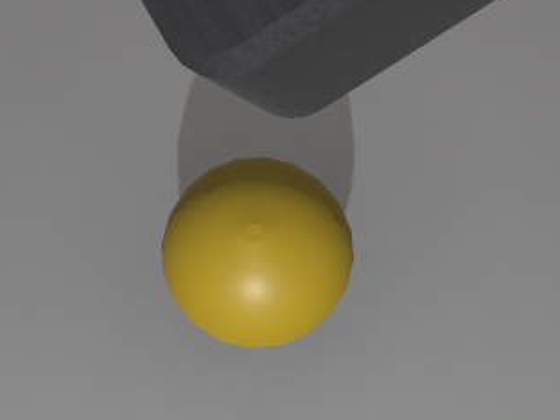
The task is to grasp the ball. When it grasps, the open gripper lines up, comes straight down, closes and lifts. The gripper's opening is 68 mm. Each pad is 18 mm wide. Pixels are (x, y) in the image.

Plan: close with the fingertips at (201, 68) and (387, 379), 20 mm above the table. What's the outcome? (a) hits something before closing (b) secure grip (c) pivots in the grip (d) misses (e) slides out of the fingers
b
